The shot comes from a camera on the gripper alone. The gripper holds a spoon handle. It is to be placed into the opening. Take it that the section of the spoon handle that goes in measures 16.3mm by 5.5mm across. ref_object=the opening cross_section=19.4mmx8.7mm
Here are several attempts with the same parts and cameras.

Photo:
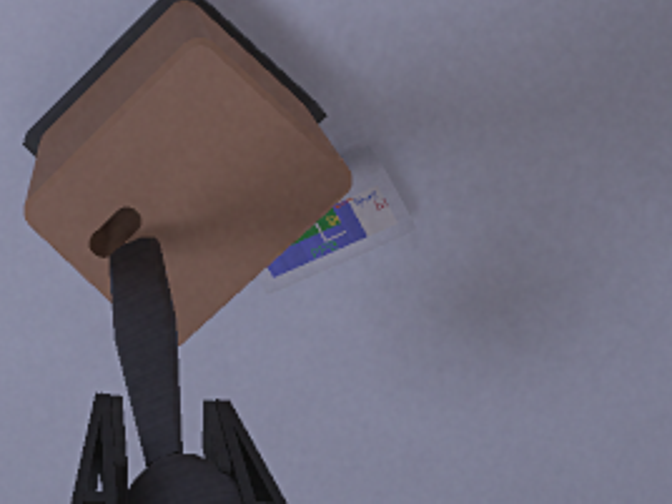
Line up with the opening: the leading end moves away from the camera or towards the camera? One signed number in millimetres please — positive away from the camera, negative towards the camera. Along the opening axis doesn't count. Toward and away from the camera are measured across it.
-2.0
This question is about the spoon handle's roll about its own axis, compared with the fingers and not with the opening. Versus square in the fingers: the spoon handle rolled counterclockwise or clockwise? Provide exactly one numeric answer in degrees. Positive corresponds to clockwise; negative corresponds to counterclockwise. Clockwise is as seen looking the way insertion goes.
-26.9

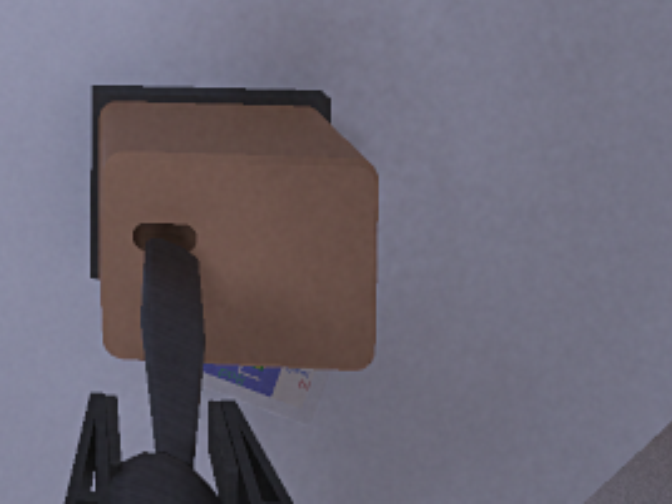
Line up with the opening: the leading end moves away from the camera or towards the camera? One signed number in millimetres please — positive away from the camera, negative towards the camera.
-1.9
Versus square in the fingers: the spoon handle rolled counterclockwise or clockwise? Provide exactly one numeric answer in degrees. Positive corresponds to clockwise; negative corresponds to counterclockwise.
+19.3

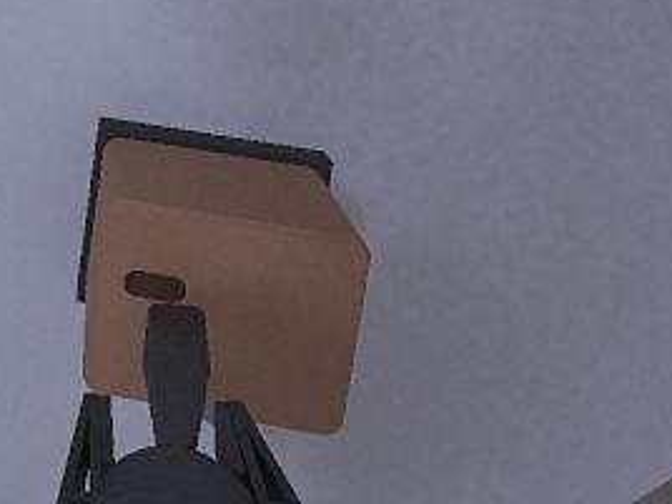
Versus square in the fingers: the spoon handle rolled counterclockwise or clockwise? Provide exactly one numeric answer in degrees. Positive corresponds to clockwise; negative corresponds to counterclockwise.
-0.4

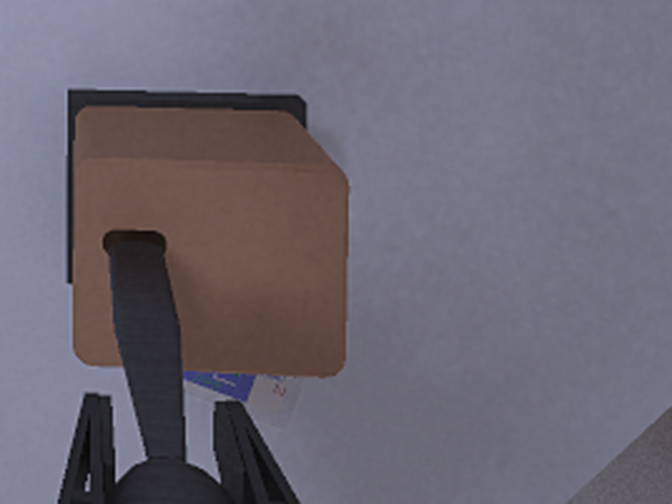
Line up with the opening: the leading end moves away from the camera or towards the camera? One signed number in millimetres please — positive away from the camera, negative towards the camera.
0.0
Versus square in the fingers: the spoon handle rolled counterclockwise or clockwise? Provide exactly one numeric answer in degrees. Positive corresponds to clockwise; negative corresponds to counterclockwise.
0.0

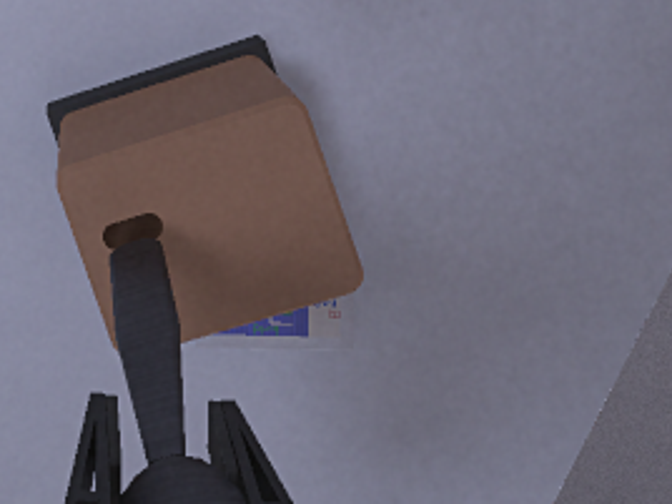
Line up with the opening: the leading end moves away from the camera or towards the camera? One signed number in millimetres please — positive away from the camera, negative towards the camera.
+0.2
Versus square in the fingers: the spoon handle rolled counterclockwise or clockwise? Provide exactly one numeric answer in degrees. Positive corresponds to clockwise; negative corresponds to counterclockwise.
-19.7

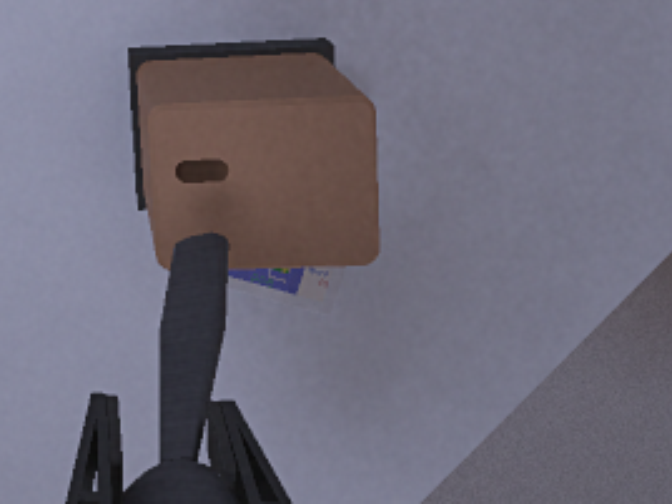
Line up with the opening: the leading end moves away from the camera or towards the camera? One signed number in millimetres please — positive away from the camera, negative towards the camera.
+6.8
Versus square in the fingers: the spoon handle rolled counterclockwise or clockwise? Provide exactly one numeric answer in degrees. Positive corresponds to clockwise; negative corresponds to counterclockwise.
-20.5
